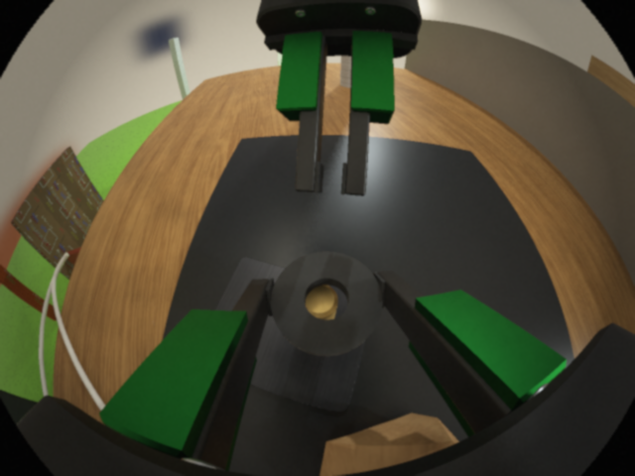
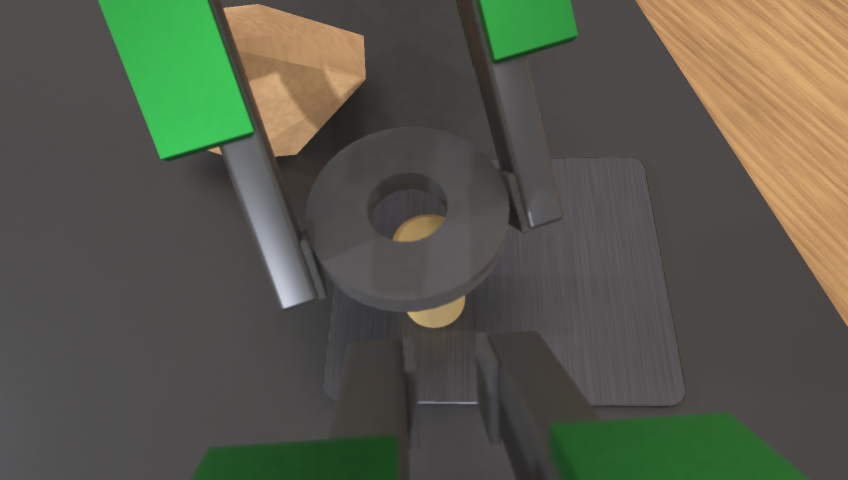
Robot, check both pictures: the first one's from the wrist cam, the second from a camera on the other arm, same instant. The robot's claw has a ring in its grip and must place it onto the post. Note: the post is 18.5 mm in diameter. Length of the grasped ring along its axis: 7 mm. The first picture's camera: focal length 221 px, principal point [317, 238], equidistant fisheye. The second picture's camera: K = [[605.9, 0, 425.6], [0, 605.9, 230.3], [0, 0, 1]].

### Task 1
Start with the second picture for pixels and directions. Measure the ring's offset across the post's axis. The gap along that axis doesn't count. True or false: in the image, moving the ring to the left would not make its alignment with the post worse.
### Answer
False
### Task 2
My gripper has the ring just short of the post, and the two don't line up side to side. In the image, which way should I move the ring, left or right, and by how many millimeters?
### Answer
Right, 3.7 mm
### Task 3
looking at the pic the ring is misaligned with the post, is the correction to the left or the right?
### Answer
to the right
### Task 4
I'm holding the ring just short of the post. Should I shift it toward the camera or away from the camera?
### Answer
I should shift it toward the camera.
